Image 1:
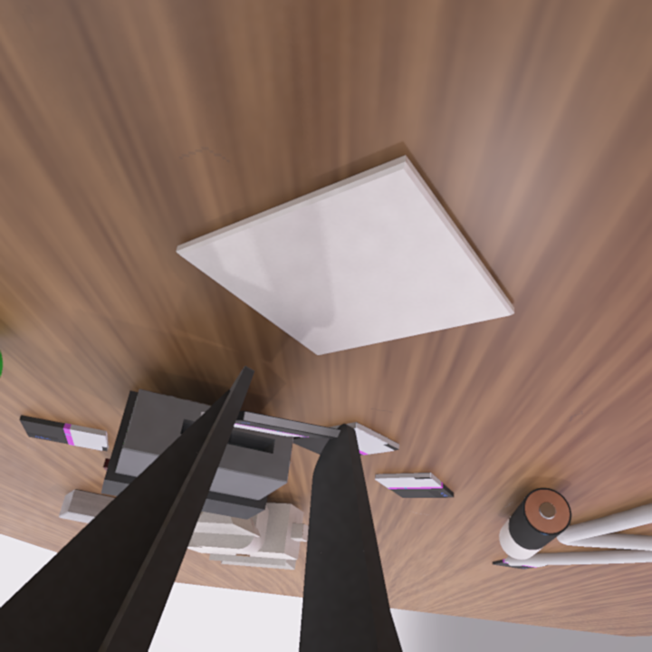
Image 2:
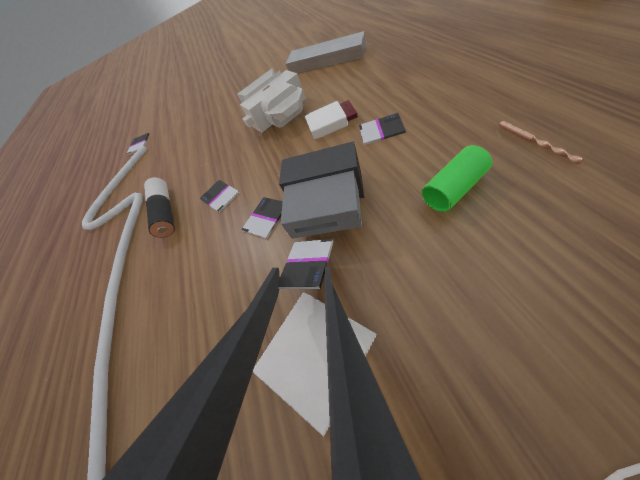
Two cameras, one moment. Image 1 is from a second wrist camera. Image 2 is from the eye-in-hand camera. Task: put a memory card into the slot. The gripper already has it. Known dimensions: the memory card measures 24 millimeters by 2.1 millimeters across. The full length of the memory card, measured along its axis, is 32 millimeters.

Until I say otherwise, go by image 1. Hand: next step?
Tilt the memory card's tail end 8 degrees left and 15 degrees up in the image, pivoting on its leading end. Twist it 4 degrees clockwise, as seen from its tail end. Move the memory card 1.9 mm left and 1.2 mm down in the image. Then guide it straight in.
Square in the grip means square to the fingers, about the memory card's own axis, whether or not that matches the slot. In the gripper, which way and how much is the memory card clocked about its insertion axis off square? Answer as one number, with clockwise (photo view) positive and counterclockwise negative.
-20°
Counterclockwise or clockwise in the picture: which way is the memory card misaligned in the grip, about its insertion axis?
counterclockwise
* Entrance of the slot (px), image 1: (229, 436)
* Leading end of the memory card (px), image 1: (243, 424)
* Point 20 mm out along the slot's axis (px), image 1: (247, 415)
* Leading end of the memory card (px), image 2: (313, 241)
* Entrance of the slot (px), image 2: (315, 227)
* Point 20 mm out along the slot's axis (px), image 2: (315, 257)
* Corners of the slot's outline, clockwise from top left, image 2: (293, 229), (336, 221), (338, 225), (296, 233)
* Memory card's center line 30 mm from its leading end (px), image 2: (298, 284)
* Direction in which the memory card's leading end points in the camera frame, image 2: [0.23, -0.71, 0.67]
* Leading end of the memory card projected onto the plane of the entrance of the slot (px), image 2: (313, 229)
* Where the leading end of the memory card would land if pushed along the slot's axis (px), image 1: (236, 432)
